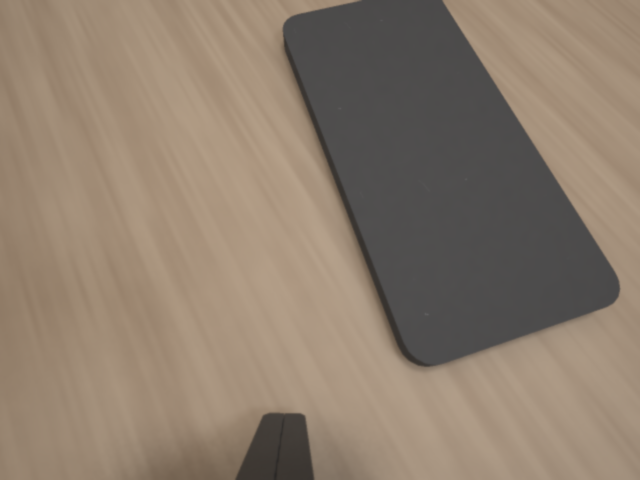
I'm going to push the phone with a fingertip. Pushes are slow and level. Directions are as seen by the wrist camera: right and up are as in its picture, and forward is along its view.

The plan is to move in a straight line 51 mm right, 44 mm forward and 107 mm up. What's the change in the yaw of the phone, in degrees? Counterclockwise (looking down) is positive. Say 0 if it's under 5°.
0
